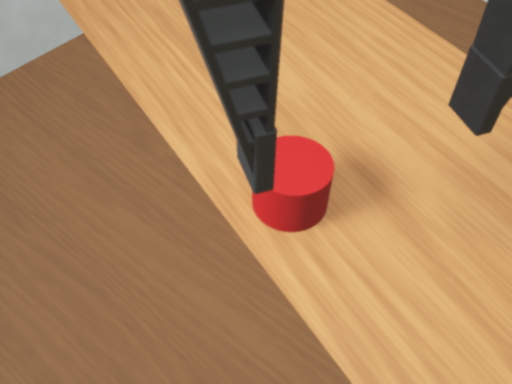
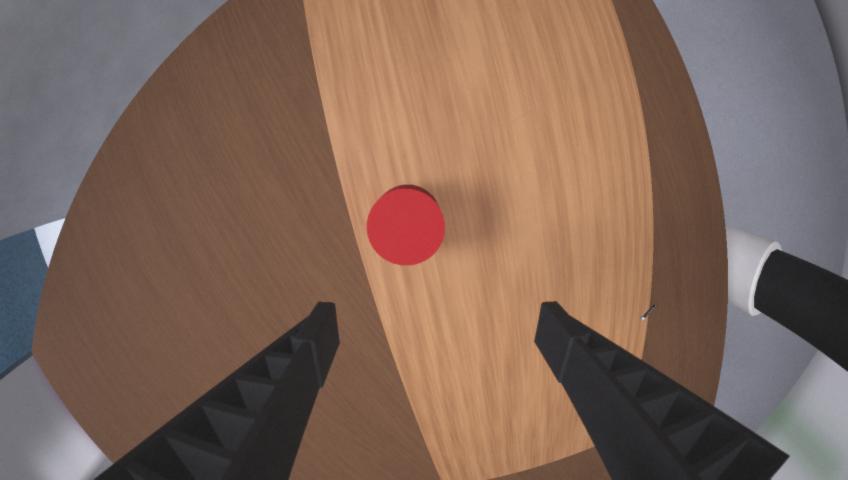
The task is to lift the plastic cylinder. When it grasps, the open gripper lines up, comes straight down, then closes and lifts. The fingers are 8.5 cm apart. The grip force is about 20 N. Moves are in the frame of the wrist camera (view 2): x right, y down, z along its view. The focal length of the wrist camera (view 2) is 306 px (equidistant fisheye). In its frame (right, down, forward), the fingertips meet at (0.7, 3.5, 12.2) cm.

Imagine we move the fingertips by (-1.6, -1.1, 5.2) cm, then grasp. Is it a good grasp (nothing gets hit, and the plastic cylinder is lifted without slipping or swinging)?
No.

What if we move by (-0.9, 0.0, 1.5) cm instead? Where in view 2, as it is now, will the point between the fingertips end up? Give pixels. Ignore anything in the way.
(419, 317)

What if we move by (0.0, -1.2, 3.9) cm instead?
(436, 283)

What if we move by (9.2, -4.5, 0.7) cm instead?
(623, 220)

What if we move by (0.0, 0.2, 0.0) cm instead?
(439, 331)

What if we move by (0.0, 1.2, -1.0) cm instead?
(441, 361)

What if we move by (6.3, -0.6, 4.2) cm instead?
(545, 290)

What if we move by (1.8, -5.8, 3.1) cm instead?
(471, 195)

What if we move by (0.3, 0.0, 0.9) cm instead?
(446, 320)
